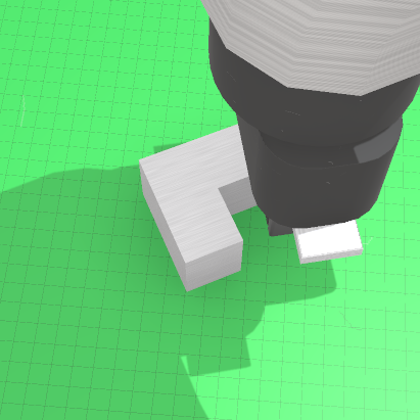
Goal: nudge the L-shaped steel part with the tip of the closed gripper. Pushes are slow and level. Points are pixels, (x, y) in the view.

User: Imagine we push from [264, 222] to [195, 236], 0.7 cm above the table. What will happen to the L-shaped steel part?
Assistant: It slides, and turns clockwise by about 20° (seen from above).
